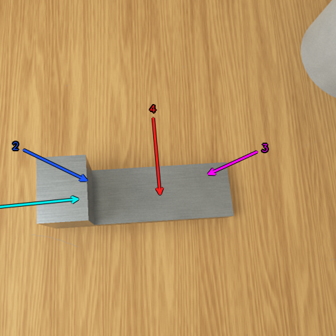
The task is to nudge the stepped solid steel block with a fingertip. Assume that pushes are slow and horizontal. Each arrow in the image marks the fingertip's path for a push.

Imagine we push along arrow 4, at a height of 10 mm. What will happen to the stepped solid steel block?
It slides, and turns clockwise by about 25° (seen from above).
